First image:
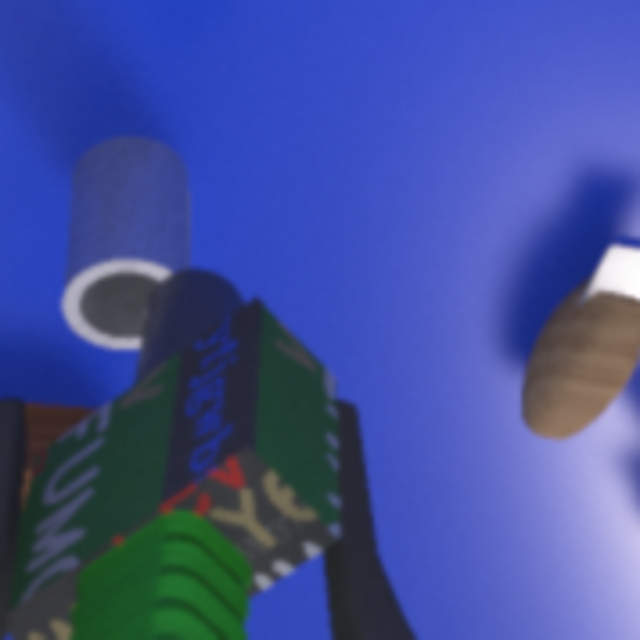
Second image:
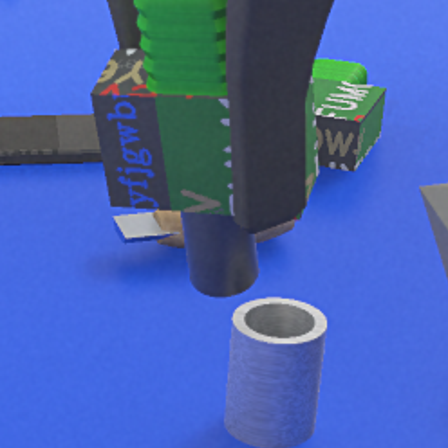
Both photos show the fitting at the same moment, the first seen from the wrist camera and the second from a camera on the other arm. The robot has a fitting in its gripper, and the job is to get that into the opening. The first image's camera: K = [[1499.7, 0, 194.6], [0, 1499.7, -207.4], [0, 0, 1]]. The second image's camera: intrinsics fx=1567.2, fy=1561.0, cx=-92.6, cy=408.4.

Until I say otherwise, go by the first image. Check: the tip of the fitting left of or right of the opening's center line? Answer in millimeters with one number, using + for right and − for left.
8
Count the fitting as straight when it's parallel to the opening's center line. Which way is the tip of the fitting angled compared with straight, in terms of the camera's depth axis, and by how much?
Away from the camera, 14.0°
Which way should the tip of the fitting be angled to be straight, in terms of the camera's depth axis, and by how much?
Toward the camera, 14.0°
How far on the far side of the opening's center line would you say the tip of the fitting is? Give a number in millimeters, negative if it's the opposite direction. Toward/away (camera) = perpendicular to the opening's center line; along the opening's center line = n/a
-6
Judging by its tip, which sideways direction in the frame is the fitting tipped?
Right
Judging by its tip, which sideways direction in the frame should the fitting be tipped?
Left
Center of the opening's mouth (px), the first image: (127, 305)
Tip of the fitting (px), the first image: (196, 309)
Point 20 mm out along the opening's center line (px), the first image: (123, 463)
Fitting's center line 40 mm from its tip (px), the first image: (160, 604)
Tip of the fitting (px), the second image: (224, 276)
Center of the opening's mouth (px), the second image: (279, 320)
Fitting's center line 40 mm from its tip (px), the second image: (197, 60)
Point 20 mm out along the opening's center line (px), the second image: (291, 204)
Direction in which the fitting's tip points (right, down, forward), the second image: [0.23, 0.71, 0.67]
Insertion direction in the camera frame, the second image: [0.04, 0.84, 0.55]
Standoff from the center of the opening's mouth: 5 mm
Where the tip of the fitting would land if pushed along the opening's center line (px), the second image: (222, 306)
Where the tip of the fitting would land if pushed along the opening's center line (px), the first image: (196, 270)
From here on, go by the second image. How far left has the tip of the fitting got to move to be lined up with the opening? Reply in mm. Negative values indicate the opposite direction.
-9
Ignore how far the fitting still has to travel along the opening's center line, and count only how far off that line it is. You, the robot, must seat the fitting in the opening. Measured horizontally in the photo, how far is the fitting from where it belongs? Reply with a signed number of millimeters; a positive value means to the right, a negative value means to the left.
-9 mm
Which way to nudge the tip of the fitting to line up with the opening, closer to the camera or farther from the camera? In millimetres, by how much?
Closer, 3 mm
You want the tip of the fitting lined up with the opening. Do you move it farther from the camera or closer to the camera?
Closer
